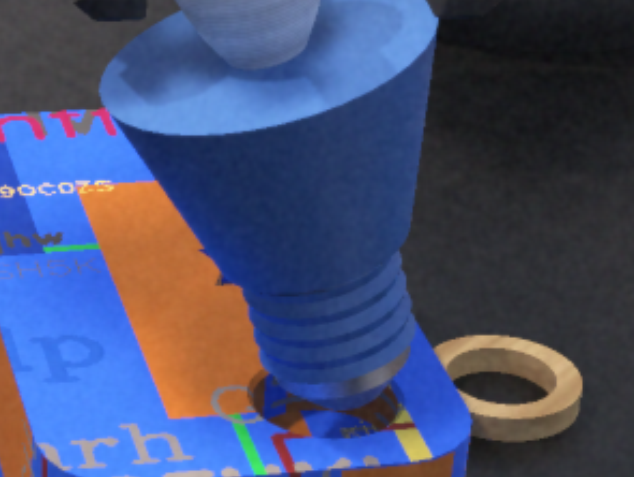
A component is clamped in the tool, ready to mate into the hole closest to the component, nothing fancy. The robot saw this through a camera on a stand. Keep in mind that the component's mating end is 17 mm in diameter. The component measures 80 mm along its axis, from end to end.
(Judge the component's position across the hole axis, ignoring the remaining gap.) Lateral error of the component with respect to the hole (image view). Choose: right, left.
Right
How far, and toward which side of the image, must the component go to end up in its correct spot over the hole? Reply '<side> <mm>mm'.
left 2.9mm
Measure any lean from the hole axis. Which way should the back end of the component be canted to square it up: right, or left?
It should be canted right.
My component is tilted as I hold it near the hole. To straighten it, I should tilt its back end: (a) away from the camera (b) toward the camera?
a
